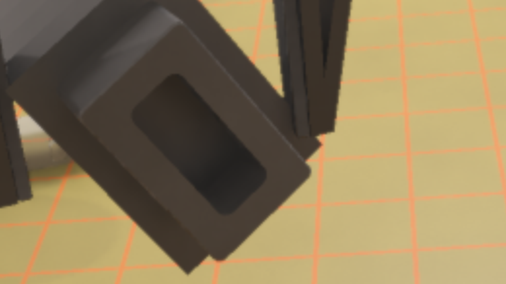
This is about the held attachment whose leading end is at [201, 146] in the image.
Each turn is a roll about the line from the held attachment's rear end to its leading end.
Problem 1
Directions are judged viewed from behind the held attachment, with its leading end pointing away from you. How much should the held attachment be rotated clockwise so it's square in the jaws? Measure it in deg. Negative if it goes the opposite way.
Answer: -30.2
